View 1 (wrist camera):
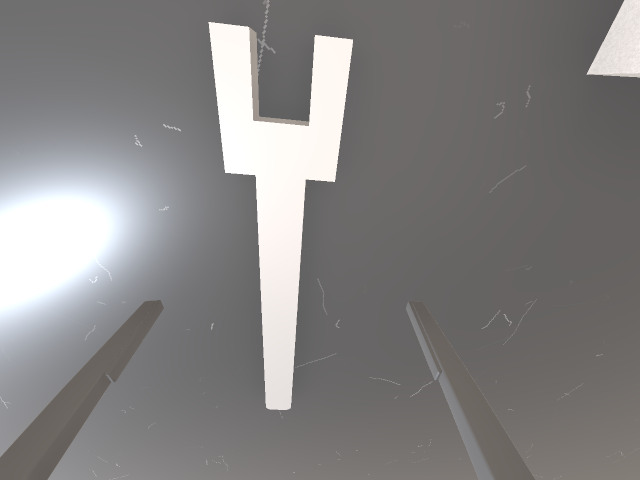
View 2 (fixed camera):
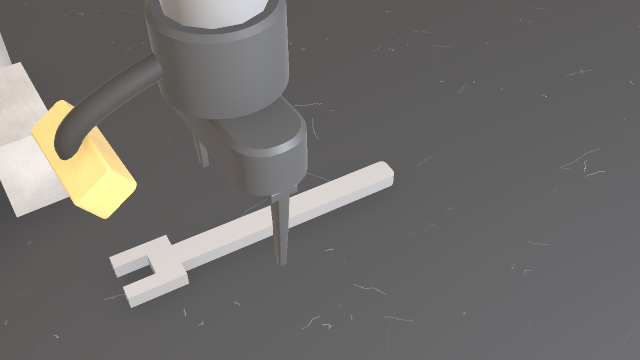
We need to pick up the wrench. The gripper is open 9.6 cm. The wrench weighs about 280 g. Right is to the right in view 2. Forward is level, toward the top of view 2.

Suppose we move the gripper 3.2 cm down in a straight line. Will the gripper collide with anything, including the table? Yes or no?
Yes
